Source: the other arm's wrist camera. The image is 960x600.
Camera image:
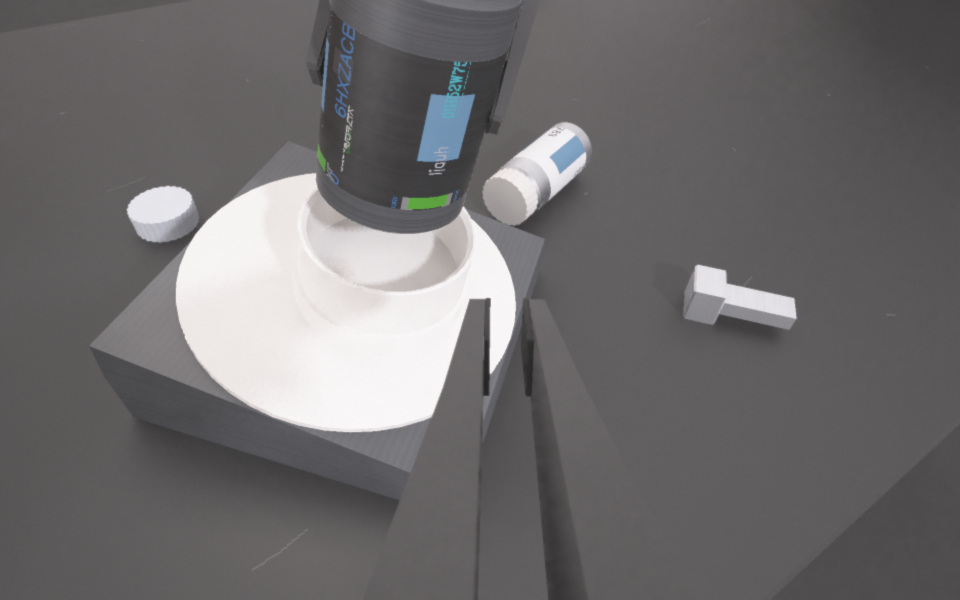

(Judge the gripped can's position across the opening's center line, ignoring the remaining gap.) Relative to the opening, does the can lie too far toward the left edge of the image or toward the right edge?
It lies too far toward the left edge.

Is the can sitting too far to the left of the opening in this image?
Yes

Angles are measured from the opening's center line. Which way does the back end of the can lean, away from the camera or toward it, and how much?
Away from the camera, 6 degrees.

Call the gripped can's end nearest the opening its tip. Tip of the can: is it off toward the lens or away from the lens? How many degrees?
Toward the lens, 6°

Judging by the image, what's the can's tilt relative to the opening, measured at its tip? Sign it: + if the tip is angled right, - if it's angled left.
-2°

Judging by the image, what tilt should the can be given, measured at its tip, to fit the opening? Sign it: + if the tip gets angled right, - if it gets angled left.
2°

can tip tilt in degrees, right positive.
-2

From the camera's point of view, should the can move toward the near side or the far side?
Toward the near side.
